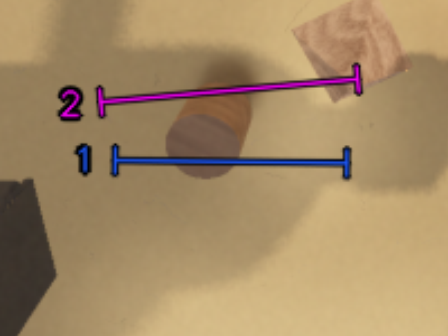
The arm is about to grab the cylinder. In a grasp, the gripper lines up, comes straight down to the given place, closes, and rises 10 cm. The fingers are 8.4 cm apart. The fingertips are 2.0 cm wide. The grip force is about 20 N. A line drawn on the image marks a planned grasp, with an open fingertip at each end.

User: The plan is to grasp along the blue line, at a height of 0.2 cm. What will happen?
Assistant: It slips out as the fingers close.
